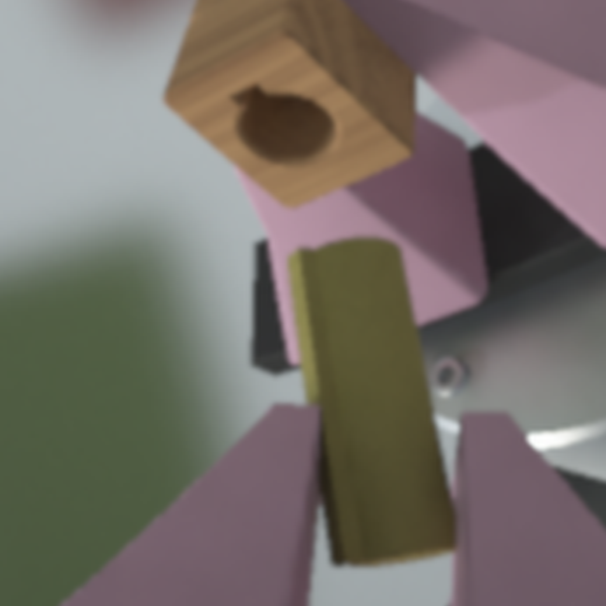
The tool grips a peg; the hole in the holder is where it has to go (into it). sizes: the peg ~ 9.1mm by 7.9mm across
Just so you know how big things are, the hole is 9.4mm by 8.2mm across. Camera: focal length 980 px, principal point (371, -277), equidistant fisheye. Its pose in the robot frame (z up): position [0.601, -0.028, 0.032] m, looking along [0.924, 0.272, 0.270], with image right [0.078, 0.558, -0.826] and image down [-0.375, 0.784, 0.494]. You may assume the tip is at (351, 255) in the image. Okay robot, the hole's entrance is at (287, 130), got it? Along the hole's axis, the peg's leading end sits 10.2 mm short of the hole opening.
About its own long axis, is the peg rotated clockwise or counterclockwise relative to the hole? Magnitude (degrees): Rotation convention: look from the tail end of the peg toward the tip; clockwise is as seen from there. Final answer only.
23° counterclockwise
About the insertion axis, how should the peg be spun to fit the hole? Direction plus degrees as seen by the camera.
CW 23°
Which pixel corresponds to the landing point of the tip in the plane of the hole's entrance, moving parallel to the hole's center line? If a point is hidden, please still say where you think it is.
(360, 164)
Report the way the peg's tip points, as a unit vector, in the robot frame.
[0.94, -0.33, 0.06]
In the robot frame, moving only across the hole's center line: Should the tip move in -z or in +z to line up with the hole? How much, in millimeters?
3.0 mm +z
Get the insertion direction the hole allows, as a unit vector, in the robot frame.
[1.00, 0.00, 0.02]
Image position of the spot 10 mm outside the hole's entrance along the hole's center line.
(270, 220)
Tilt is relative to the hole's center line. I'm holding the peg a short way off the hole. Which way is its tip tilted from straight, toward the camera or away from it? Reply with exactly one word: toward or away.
toward
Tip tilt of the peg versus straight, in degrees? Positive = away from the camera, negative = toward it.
-13°
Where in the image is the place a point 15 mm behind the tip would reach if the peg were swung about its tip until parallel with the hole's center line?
(334, 418)
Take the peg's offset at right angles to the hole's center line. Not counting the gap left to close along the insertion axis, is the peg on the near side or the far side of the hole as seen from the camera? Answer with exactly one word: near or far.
far
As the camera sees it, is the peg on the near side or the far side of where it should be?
the far side
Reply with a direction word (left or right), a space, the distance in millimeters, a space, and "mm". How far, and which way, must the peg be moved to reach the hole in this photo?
left 6.5 mm
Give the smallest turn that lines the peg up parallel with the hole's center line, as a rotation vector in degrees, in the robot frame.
[0, 2, 19]
